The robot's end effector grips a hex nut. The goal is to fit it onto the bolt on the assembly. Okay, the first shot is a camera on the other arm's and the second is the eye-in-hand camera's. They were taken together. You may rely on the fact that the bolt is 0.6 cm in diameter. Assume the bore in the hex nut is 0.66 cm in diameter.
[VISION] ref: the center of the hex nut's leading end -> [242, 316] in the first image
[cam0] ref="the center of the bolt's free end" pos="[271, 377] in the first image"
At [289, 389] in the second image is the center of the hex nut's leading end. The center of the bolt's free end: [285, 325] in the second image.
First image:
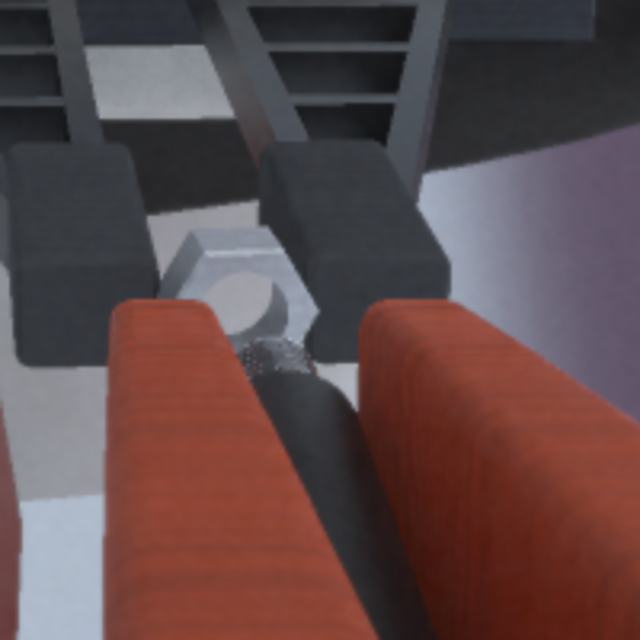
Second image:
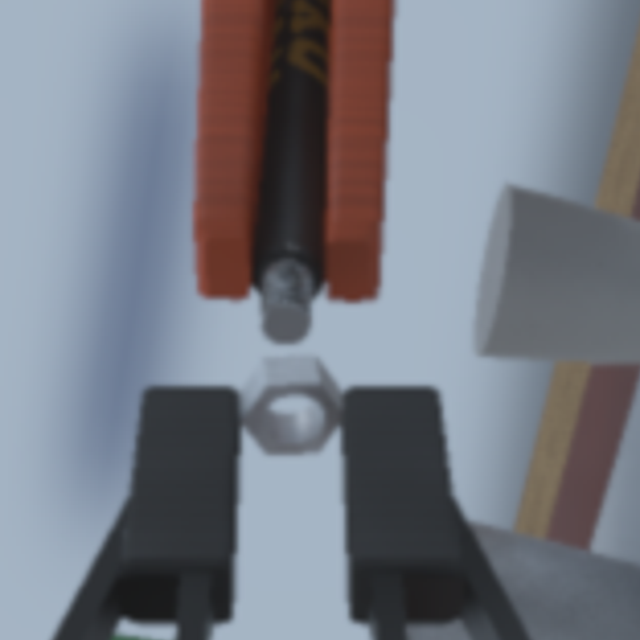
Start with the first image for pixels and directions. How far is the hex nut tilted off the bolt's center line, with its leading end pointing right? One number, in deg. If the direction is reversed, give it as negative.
+7
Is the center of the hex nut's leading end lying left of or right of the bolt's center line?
left
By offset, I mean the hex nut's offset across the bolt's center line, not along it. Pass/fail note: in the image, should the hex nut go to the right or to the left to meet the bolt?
To the right
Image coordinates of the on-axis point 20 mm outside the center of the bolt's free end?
[242, 271]
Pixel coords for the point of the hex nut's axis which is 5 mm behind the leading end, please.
[227, 291]
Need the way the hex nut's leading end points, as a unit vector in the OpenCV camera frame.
[0.12, 0.23, -0.97]
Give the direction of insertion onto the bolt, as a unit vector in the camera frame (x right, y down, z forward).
[0.00, 0.23, -0.97]
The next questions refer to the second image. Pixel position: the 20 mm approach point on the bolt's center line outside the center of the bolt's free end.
[278, 441]
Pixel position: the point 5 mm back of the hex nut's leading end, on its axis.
[293, 419]
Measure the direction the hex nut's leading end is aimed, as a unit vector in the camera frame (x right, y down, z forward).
[-0.09, -0.63, 0.78]
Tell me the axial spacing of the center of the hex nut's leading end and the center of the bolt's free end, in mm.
11.3 mm
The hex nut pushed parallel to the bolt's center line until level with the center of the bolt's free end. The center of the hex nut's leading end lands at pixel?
[292, 327]
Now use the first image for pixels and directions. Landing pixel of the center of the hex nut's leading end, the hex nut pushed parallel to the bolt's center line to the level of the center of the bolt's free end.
[259, 379]
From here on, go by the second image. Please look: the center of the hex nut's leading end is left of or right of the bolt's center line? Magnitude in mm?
right, 0.8 mm
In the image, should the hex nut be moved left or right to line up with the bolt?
Left
